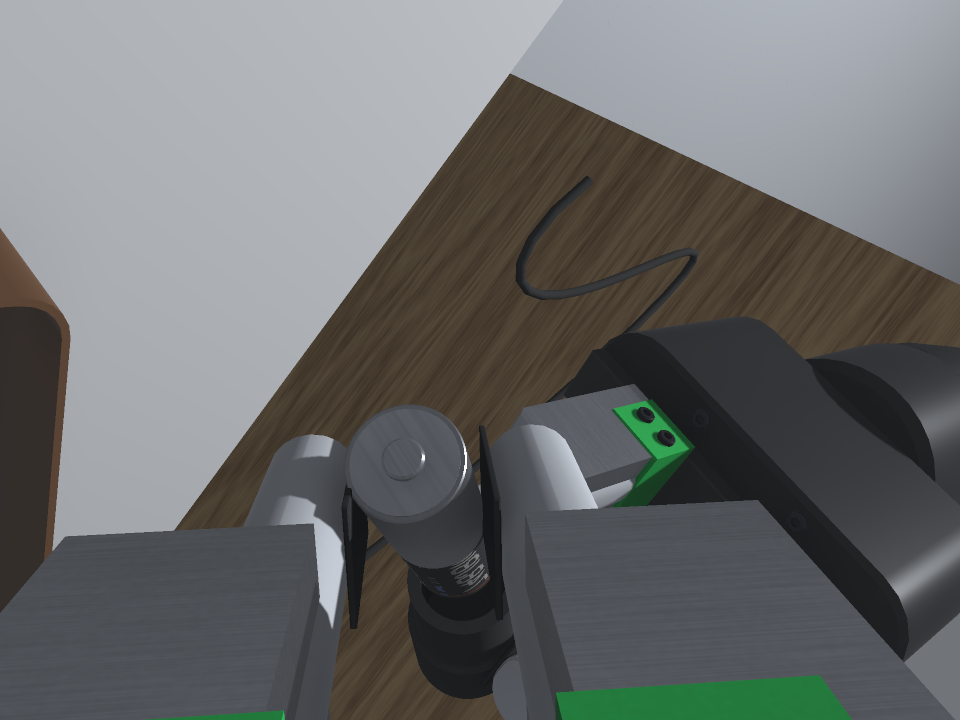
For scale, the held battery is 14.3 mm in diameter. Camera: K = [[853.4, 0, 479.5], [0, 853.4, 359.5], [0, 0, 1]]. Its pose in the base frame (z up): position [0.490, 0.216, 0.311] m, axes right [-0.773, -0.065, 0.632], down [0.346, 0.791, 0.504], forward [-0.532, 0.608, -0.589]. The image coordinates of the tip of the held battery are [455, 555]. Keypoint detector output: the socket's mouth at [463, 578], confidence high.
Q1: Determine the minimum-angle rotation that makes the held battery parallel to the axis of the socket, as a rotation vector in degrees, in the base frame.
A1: [5, -1, -9]
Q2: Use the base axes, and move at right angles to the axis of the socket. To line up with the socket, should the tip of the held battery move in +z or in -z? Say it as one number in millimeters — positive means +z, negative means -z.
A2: 1.6
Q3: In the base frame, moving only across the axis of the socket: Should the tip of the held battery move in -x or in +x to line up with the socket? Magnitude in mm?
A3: 0.0 mm
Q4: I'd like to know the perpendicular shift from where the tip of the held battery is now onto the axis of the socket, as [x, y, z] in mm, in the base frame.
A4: [0.0, 0.3, 1.6]
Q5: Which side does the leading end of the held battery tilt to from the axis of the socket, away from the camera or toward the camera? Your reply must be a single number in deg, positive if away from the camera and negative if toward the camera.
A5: 9
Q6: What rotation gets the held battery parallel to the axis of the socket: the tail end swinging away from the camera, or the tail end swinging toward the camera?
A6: Away
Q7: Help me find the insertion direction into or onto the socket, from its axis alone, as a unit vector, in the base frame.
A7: [-0.25, 0.95, -0.19]
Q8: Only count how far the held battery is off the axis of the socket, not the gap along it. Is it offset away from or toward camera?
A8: Away
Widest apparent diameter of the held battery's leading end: 86 px
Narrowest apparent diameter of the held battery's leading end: 83 px
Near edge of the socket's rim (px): [467, 620]
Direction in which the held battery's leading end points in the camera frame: [0.09, 0.42, 0.90]
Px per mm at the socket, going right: 5.8
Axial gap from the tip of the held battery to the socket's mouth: 7.4 mm
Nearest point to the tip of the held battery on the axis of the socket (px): [461, 562]
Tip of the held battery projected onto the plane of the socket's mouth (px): [457, 570]
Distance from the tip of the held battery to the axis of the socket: 1.6 mm
